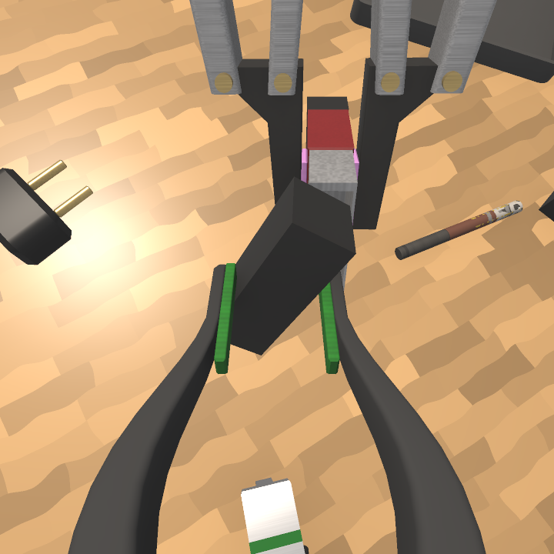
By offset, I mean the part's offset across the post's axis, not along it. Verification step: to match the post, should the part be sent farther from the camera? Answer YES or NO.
YES
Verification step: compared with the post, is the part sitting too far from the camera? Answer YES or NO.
NO
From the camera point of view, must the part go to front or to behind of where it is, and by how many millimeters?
To behind, 3.0 mm
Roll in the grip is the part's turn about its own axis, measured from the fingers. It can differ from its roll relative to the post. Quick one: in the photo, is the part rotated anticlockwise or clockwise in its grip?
It's rotated clockwise in its grip.
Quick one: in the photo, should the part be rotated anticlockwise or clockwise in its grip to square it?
It should be rotated anticlockwise in its grip.
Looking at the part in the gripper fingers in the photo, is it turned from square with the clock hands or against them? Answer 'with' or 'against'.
with
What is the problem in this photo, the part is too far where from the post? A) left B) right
A
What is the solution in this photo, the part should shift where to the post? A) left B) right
B
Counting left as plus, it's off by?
14.2 mm
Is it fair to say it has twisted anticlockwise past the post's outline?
No
